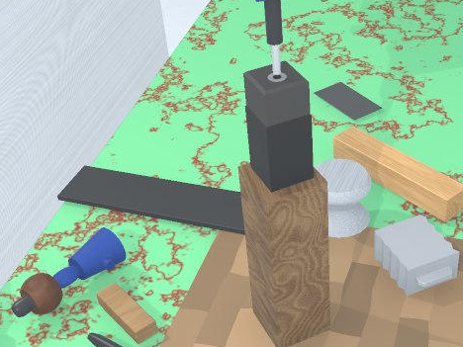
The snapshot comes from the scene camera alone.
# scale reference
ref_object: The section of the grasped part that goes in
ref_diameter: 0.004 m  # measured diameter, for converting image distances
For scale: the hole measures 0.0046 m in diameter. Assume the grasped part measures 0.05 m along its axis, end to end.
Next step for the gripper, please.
It's lined up and straight, so guide it straight in.
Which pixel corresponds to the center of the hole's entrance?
[277, 77]
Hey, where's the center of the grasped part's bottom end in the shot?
[276, 73]
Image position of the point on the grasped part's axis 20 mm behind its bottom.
[274, 37]
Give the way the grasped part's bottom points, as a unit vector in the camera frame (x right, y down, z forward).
[0.06, 0.78, 0.62]
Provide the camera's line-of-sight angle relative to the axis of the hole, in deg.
61
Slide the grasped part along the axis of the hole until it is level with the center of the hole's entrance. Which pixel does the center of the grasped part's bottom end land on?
[277, 76]
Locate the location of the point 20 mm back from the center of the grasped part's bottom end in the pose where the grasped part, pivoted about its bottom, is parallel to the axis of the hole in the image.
[274, 37]
